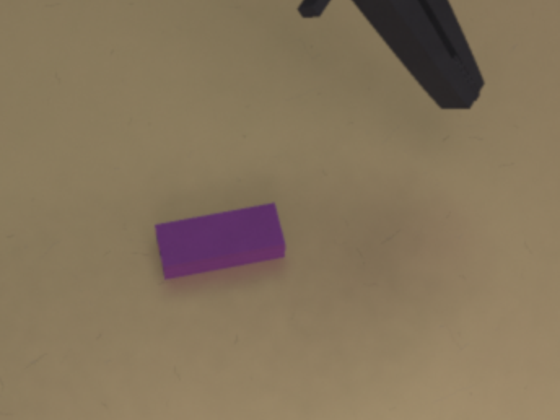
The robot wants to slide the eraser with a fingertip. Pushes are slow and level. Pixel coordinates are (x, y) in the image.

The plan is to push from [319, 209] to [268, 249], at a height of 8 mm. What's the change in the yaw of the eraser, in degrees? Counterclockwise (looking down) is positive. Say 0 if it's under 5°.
-19
